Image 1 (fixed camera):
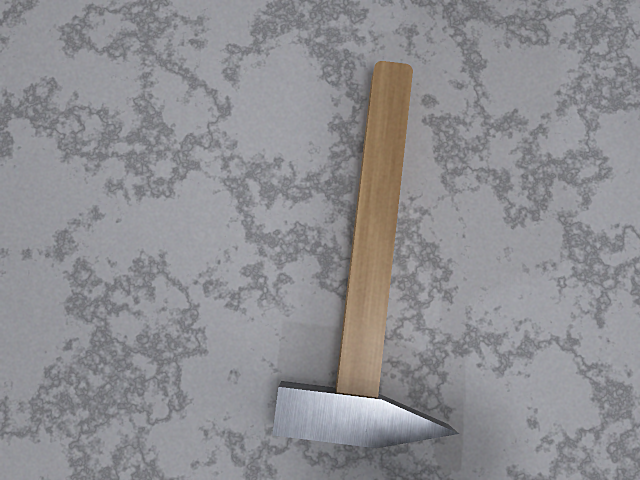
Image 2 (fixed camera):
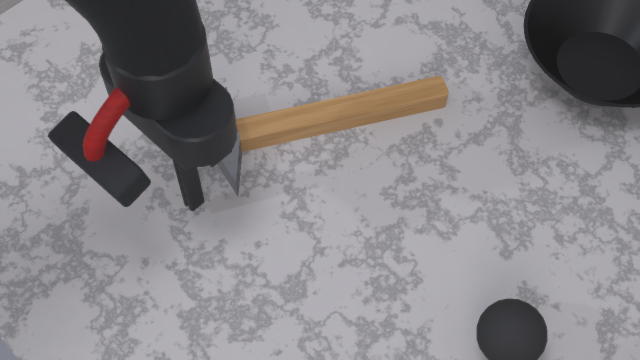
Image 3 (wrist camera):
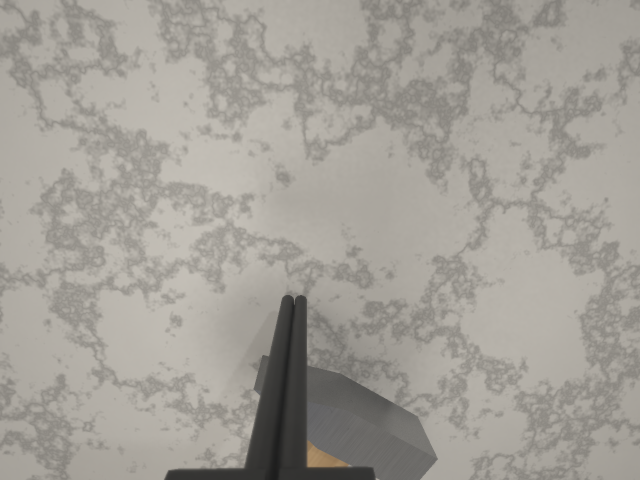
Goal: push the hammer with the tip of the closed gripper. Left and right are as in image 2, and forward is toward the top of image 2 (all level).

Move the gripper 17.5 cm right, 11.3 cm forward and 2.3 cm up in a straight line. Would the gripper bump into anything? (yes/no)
yes
